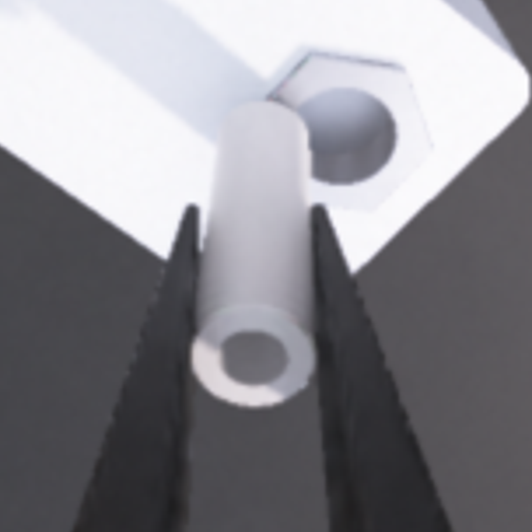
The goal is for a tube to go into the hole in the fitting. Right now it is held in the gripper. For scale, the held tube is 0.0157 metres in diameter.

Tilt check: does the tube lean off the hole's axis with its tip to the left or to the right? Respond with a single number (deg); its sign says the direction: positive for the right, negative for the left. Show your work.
Tip at (262, 141)
30 mm back along its center line: (257, 259)
If it were straight, that would be at (264, 252)
The difference has a component of 8.0 px to the left
At about 7.13 px/mm, that's 8.0 / 7.13 = 1.1 mm
Its rear end leans asin(1.1 / 30) = 2° that way, so its tip points to the right
Final answer: +2
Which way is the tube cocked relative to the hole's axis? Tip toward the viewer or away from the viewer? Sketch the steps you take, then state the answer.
If it were straight, the tube would be seen about 30° from end-on
It's seen about 32° from end-on
Its rear end leans 32 - 30 = 2° away from the viewer, so its tip points toward the viewer
Final answer: Toward
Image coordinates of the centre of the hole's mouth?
(342, 137)
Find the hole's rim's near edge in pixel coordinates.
(338, 87)
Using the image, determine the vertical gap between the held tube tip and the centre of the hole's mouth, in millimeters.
0.9 mm
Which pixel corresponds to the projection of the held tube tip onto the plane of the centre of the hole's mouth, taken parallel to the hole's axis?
(262, 138)
